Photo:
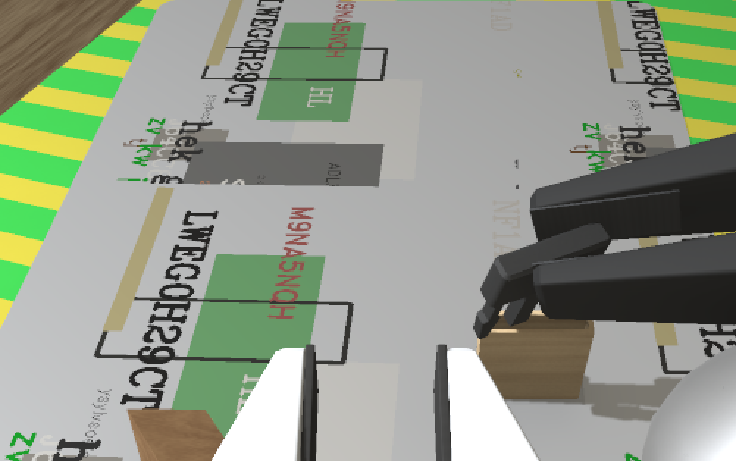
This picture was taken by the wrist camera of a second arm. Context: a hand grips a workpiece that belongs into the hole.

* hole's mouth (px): [536, 321]
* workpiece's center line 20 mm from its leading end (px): [535, 282]
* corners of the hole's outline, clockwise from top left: [485, 314], [587, 314], [589, 328], [485, 328]
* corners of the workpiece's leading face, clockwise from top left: [472, 327], [548, 297], [556, 310], [479, 339]
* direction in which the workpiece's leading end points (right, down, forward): [-0.15, 0.43, 0.89]
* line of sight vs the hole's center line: 35 degrees
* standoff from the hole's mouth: 1.9 mm
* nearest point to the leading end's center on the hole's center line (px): [537, 317]
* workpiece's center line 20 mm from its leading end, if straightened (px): [520, 274]
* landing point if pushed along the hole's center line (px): [514, 322]
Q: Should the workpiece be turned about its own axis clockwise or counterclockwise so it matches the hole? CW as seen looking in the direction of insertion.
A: clockwise
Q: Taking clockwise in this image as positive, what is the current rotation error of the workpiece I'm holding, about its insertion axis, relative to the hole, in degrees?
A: -28°
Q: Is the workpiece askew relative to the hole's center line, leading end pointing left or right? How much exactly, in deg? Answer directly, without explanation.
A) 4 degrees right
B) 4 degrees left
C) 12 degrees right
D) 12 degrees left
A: D
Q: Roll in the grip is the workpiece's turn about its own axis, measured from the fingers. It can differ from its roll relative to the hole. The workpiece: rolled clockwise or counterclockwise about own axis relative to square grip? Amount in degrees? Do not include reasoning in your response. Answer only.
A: counterclockwise, 28 degrees
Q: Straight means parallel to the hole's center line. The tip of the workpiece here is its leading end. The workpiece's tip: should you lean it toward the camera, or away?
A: toward
